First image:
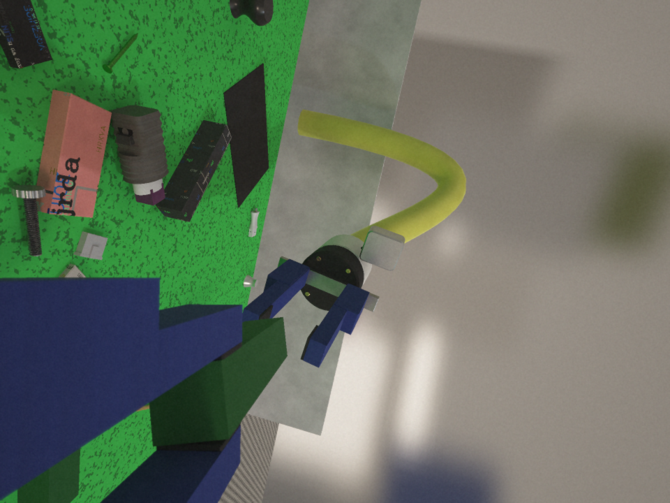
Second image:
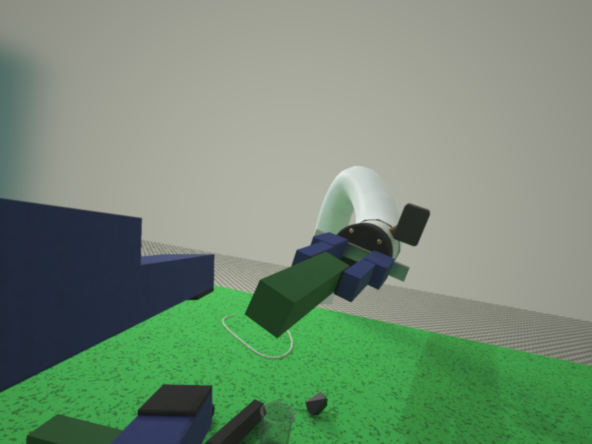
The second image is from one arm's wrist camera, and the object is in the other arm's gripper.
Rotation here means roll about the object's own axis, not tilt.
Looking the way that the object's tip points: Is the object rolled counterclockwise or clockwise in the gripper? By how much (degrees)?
7° counterclockwise

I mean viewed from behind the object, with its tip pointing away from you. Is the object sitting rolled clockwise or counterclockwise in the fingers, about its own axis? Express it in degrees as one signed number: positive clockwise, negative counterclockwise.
-7

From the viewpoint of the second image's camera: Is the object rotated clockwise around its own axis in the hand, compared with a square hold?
Yes

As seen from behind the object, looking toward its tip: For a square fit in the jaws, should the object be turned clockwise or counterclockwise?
Clockwise

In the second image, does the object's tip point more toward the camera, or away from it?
Toward
